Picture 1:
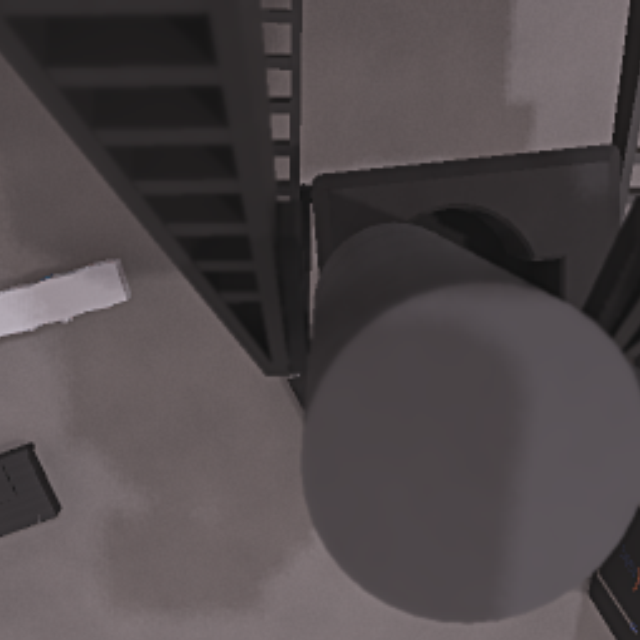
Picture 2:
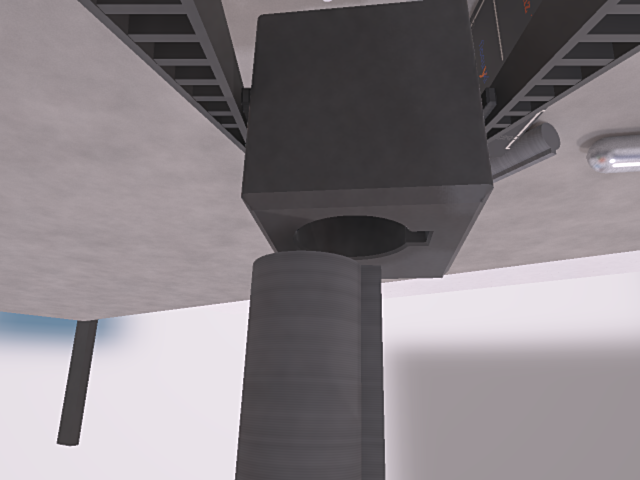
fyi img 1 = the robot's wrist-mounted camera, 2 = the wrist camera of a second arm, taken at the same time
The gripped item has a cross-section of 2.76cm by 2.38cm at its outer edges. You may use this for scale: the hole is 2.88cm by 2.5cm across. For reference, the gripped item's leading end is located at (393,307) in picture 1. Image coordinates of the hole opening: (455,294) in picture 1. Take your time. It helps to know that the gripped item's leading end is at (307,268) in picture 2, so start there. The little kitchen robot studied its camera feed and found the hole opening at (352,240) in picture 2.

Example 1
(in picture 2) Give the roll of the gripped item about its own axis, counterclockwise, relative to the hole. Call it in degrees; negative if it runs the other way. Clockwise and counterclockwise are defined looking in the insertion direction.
-4

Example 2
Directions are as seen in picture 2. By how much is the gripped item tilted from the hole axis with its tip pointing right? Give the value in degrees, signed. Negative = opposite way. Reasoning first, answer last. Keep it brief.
Tip at (307,268)
30 mm back along its center line: (301,415)
If it were straight, that would be at (303,415)
The difference has a component of 1.7 px left
At about 5.14 px/mm, that's 1.7 / 5.14 = 0.3 mm
Its rear end leans asin(0.3 / 30) = 1° that way, so its tip points right
Answer: +1

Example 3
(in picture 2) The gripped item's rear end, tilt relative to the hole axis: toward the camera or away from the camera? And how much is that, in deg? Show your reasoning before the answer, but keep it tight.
If it were straight, the gripped item would be seen about 72° from end-on
It's seen about 73° from end-on
Its rear end leans 73 - 72 = 1° away from the camera, so its tip points toward the camera
Answer: away, 1°

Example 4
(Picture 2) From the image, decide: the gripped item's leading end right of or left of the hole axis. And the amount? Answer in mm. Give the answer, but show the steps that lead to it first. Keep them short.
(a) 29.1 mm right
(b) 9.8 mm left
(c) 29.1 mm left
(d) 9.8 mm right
Tip at (307,268), hole at (352,240)
Gap along the axis ≈ 6.1 mm
Pushed straight in, it lands at (308,242)
Its miss has a component of 44.1 px left
Scale that way ≈ 4.51 px/mm
Offset = 44.1 / 4.51 = 9.8 mm
Answer: b

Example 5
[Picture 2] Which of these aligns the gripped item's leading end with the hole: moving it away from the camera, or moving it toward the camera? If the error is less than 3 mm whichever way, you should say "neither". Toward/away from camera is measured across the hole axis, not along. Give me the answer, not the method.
neither
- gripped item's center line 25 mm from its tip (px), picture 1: (405,330)
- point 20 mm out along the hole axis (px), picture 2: (353,331)
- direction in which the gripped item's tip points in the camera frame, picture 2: [0.03, -0.94, 0.34]
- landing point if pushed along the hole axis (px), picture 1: (390,304)
